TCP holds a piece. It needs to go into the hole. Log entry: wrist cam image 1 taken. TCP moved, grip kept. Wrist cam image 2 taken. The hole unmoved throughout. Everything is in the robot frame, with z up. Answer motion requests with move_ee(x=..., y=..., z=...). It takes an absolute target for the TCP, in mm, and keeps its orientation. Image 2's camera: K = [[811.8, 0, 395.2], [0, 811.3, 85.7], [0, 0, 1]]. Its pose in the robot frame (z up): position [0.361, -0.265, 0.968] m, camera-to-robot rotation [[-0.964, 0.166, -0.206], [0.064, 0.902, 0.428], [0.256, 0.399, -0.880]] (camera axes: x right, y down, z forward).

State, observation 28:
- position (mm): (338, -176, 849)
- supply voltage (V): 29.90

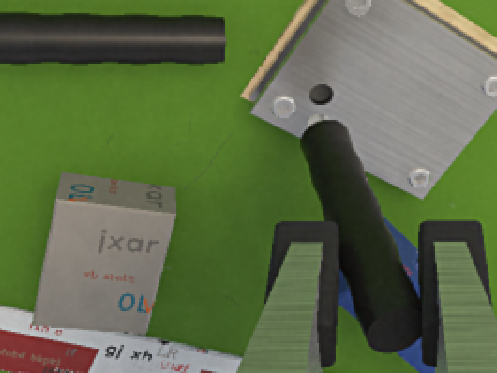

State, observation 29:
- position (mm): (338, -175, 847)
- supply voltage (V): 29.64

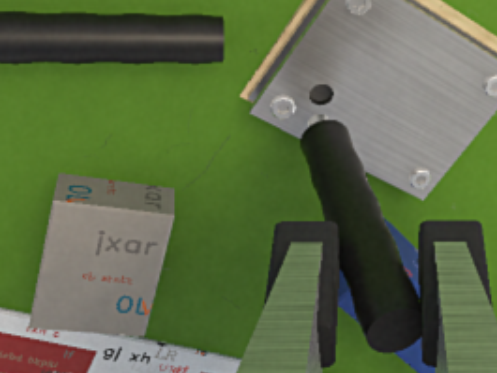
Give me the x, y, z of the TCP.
(338, -175, 847)

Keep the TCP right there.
move_ee(x=338, y=-175, z=847)

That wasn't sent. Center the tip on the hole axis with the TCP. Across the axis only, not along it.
move_ee(x=336, y=-178, z=847)
